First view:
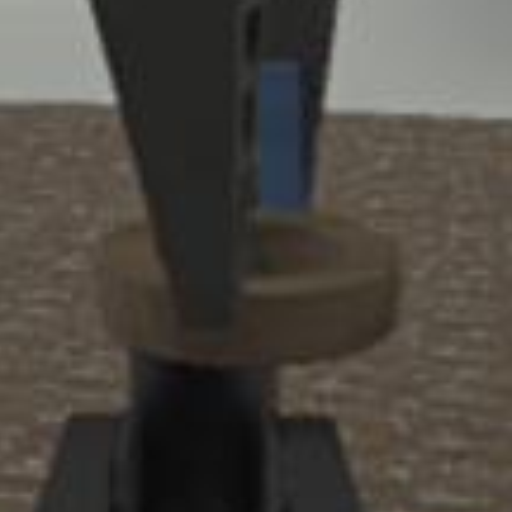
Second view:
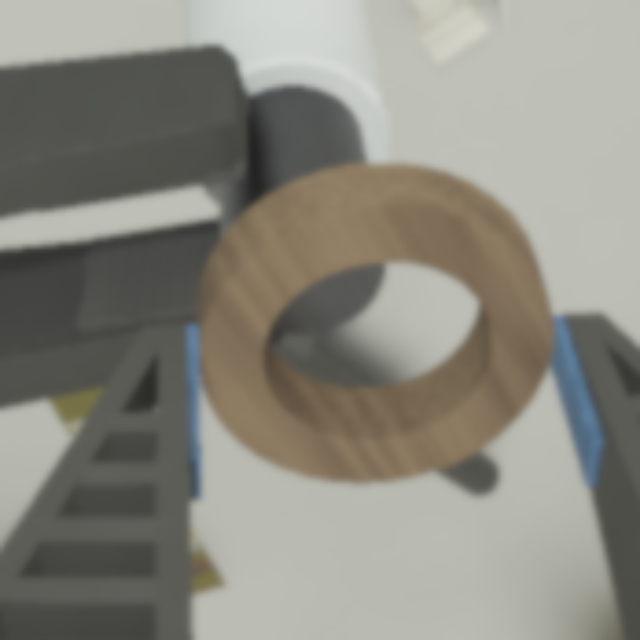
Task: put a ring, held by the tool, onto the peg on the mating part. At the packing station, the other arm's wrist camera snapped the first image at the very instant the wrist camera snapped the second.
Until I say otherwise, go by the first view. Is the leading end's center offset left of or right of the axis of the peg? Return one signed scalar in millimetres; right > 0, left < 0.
5.3
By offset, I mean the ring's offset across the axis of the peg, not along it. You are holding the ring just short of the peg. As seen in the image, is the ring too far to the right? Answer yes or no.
Yes
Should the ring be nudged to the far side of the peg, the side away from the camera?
No
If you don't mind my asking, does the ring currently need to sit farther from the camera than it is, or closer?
closer
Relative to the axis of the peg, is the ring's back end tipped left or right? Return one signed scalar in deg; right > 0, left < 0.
0
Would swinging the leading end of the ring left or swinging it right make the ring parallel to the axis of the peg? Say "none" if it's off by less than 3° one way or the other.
none
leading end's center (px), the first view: x=248, y=315
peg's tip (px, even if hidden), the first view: x=199, y=332
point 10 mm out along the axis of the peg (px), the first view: x=199, y=242
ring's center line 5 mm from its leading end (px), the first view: x=248, y=272
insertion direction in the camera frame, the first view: [0.00, 0.92, 0.39]
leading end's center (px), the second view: x=369, y=304
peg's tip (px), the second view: x=304, y=271
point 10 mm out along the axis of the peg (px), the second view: x=311, y=336
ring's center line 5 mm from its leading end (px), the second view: x=374, y=336
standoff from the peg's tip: 0.1 mm
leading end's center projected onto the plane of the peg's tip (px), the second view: x=369, y=303
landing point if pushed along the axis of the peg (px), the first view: x=248, y=316
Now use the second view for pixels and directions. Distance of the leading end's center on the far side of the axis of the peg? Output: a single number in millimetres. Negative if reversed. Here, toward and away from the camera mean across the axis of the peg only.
4.9
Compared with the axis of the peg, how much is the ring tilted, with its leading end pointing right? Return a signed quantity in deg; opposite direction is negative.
0
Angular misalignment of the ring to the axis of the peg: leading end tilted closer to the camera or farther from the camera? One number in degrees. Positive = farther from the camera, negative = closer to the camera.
0
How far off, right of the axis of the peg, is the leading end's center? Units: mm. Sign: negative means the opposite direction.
5.7
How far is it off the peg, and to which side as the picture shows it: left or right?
5.7 mm to the right
